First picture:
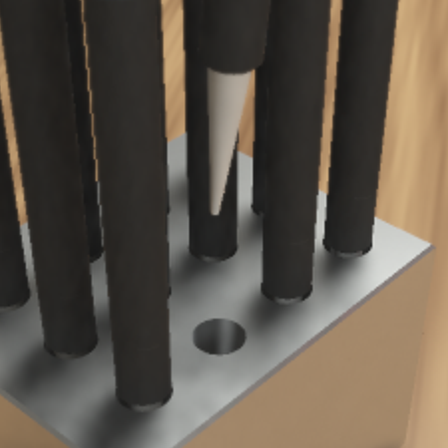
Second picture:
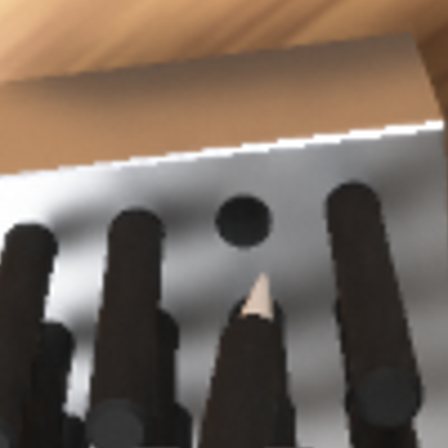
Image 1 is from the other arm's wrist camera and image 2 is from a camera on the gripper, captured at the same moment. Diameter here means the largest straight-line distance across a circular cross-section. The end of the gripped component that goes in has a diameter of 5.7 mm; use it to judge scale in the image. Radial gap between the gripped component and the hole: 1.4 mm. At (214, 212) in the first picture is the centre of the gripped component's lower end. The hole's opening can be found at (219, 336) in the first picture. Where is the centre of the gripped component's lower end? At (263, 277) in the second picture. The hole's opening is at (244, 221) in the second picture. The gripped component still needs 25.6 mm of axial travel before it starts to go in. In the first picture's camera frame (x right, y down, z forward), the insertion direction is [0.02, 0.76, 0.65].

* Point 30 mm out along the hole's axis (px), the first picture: (218, 175)
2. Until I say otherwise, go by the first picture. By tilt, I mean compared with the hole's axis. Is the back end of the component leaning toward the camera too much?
No
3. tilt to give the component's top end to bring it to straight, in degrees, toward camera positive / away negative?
+1.7°
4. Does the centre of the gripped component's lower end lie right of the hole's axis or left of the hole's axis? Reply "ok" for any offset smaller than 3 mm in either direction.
ok
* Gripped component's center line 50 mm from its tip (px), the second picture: (236, 435)
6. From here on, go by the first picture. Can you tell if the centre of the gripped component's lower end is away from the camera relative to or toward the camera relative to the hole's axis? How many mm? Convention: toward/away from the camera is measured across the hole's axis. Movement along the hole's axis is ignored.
Toward, 2.7 mm
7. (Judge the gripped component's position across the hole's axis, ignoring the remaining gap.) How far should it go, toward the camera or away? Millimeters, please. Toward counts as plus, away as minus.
-2.7 mm
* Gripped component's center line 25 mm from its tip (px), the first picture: (231, 46)
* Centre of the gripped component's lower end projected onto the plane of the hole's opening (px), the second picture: (258, 211)
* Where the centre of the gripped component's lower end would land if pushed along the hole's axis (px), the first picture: (215, 348)
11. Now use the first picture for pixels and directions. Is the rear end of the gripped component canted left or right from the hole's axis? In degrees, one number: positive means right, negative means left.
5.2
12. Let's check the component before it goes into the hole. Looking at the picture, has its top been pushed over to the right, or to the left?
Right
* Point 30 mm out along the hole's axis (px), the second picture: (247, 302)
